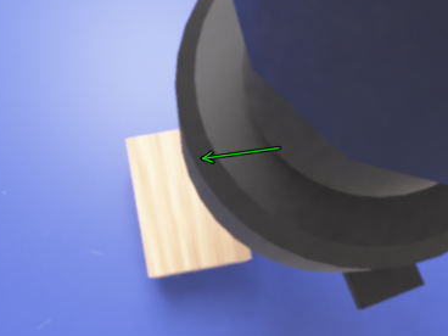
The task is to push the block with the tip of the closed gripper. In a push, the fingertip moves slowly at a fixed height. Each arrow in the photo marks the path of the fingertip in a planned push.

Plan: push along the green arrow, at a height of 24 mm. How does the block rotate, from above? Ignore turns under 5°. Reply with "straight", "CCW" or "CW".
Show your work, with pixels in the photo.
The push goes from (279, 147) to (202, 158).
In the photo, it goes mostly left.
The center of mass is at (188, 203).
The push's line passes above the center of mass.
Pushing left, above the center of mass, turns it counterclockwise.
Answer: CCW
